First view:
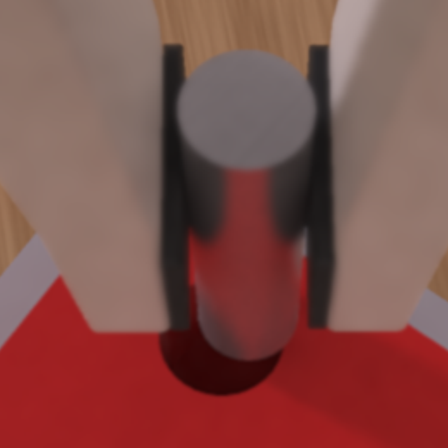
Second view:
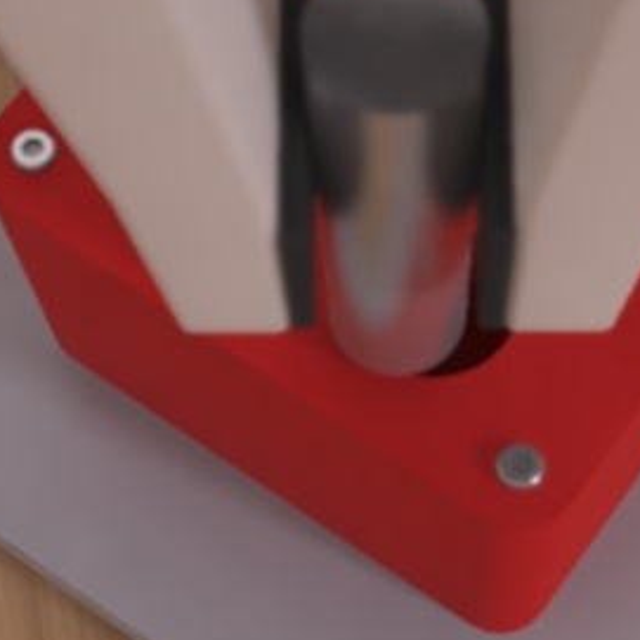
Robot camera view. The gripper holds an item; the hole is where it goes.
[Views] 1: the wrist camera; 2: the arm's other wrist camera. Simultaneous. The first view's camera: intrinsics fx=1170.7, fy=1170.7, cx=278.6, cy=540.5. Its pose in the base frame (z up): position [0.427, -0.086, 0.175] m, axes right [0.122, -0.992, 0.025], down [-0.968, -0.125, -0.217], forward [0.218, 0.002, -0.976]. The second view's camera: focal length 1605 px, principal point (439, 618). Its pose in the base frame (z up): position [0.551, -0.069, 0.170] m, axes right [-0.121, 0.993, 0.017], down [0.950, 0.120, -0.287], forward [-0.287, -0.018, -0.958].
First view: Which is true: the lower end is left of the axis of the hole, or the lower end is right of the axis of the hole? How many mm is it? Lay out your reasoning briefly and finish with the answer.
Lower end at (248, 313), hole at (221, 336)
Gap along the axis ≈ 1.7 mm
Pushed straight in, it lands at (248, 319)
Its miss has a component of 27.3 px right
Scale that way ≈ 8.13 px/mm
Offset = 27.3 / 8.13 = 3.4 mm
=> Right, 3.4 mm
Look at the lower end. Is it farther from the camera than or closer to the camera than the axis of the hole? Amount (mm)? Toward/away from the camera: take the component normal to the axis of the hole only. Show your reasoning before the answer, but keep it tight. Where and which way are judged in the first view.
The first view: lower end at (248, 313), hole at (221, 336)
The second view: lower end at (397, 312), hole at (433, 298)
Let g be the gap along the axis, d the offset away from the first view's camera, and s the offset to the right in the first view
s ≈ 3.4 mm
In the first view it looks 2.5 mm out along the axis: 0.38 g + 0.92 d - 0.03 s = 2.5
In the second view it looks -1.3 mm out along the axis: 0.47 g - 0.88 d - 0.05 s = -1.3
Solving: g = 1.6 mm, d = 2.2 mm
=> Farther, 2.2 mm
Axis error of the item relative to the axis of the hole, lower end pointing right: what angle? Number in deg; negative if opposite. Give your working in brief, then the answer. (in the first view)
Lower end at (248, 313)
30 mm back along its center line: (247, 178)
If it were straight, that would be at (248, 188)
The difference has a component of 0.8 px left
At about 10.31 px/mm, that's 0.8 / 10.31 = 0.1 mm
Its top leans asin(0.1 / 30) = 0° that way
=> 0
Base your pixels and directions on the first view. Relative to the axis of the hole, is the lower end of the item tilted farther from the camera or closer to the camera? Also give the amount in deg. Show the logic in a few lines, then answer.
If it were straight, the item would be seen about 24° from end-on
It's seen about 26° from end-on
Its top leans 26 - 24 = 2° farther from the camera, so its lower end points closer to the camera
=> Closer, 2°
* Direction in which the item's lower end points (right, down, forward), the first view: [-0.02, 0.25, 0.97]
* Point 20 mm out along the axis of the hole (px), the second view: (437, 176)
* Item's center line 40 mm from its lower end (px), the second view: (394, 42)
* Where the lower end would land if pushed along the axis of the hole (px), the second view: (397, 320)
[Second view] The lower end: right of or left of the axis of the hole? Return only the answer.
Left
